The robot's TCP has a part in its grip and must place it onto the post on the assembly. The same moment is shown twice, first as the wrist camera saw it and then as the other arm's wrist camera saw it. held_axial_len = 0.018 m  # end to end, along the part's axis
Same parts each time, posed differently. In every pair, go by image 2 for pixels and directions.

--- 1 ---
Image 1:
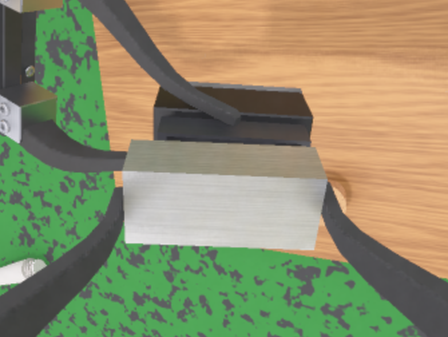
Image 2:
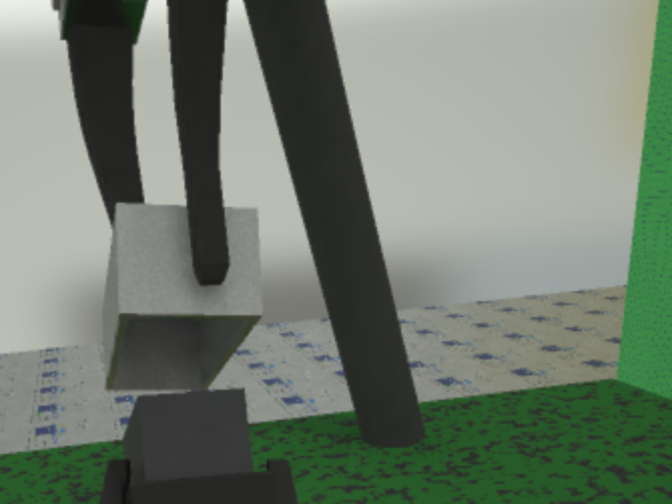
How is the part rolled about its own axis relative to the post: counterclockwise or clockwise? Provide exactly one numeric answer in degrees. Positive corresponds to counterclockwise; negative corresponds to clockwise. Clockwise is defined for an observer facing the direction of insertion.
1
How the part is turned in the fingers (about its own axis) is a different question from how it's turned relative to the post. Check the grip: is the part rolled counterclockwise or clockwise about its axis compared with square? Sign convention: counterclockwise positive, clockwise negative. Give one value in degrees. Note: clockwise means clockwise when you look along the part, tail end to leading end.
-5
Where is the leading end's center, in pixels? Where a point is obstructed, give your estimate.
[171, 359]

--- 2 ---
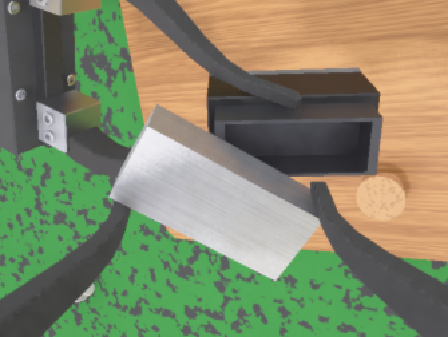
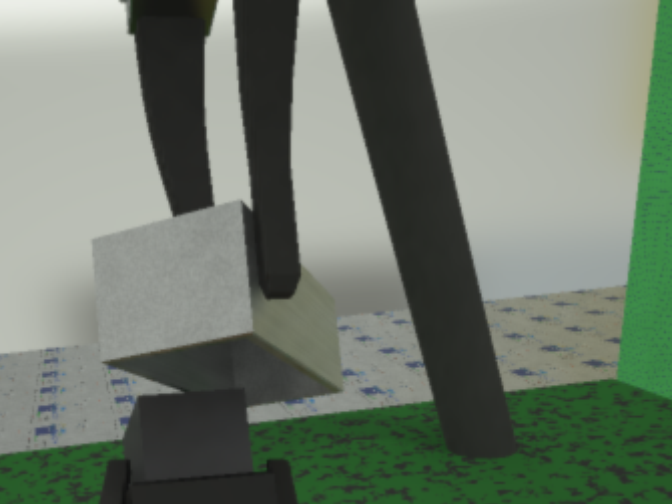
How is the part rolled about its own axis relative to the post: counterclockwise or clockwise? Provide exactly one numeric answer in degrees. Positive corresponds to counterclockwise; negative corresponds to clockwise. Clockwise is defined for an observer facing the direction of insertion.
-32
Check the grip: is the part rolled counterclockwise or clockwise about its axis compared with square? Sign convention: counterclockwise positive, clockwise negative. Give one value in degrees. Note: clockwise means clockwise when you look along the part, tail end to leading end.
-32
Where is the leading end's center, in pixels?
[240, 380]

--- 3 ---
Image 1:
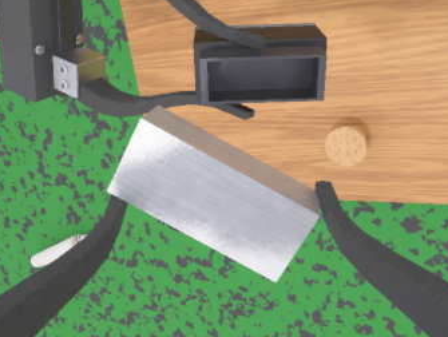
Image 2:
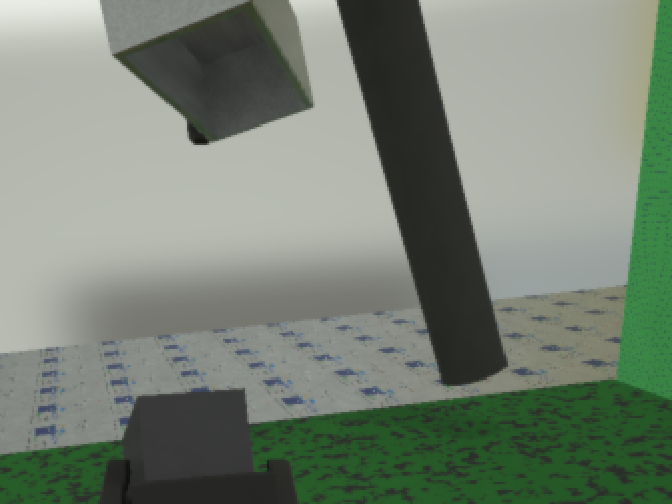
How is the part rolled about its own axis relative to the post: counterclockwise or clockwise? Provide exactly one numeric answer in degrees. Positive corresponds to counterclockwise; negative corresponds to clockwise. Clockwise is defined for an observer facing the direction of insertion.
-28
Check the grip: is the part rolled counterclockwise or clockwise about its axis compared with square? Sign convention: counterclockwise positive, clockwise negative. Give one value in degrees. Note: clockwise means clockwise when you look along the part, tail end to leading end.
-29
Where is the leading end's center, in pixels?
[228, 86]

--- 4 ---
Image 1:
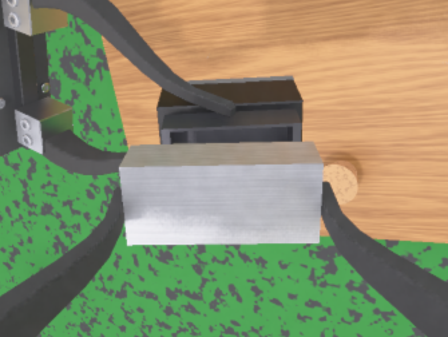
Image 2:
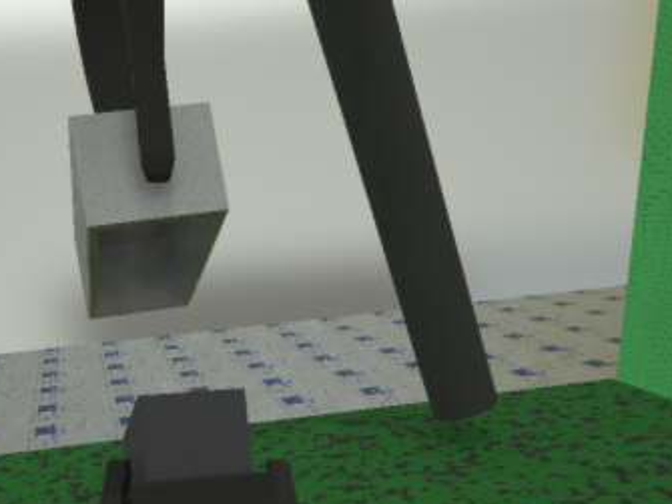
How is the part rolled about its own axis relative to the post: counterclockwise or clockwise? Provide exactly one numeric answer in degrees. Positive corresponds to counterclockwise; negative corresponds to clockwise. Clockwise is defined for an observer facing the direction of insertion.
-1
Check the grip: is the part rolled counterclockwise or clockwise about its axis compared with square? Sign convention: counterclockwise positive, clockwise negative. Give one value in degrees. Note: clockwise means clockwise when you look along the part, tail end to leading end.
0
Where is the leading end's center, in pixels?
[147, 274]

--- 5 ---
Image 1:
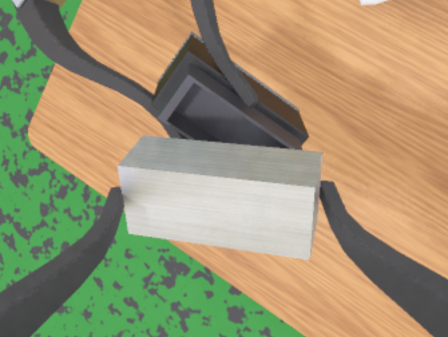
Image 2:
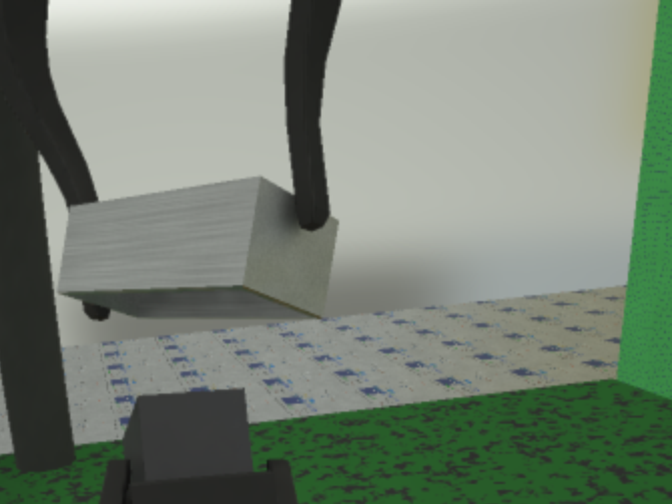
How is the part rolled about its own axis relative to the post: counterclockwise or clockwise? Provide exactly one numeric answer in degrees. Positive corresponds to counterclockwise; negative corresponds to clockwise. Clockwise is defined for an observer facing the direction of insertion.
37
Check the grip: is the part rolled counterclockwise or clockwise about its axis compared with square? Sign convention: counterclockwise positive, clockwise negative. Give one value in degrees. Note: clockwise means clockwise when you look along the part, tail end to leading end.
1
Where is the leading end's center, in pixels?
[181, 305]
